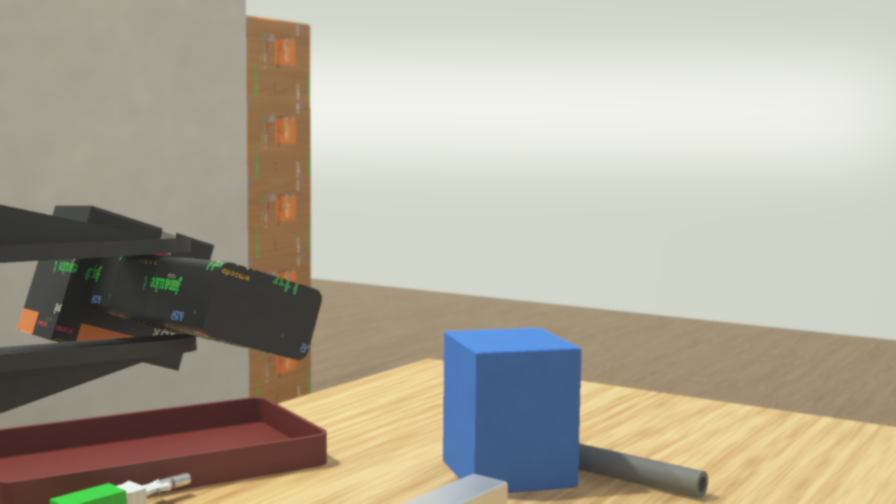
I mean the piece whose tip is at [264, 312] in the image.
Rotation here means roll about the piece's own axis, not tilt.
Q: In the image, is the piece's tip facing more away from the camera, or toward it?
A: Toward
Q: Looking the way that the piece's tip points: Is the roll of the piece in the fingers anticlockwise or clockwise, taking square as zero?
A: Anticlockwise
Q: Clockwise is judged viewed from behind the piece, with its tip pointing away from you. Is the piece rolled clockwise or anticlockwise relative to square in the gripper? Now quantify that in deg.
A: Anticlockwise, 20°
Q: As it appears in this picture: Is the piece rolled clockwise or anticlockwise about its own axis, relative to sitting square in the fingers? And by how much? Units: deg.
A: Clockwise, 20°
